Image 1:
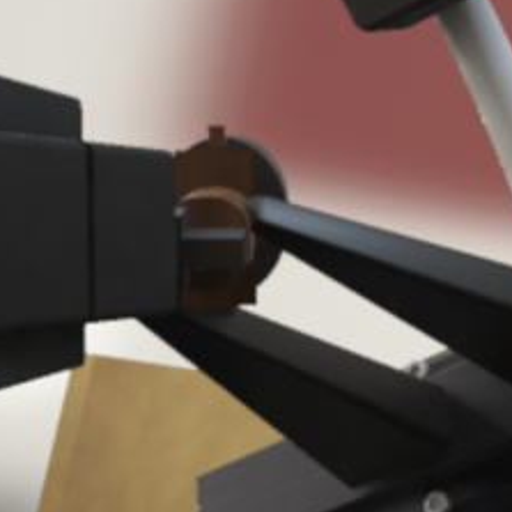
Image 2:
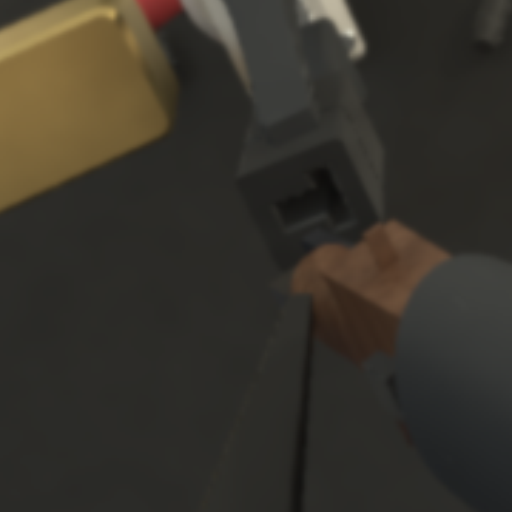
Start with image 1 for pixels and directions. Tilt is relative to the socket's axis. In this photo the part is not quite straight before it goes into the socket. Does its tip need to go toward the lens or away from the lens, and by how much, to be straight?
Away from the lens, 31.0°
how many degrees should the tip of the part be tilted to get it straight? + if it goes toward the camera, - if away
-31.0°
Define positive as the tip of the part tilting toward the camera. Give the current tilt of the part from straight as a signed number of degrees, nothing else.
31.0
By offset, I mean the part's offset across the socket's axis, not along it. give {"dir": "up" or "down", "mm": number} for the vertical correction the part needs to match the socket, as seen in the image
{"dir": "up", "mm": 2.2}
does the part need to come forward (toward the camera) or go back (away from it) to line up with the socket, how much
back, 1.1 mm
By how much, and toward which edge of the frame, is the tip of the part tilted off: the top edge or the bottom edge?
6.2° toward the bottom edge
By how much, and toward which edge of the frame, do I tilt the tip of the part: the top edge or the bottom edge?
6.2° toward the top edge
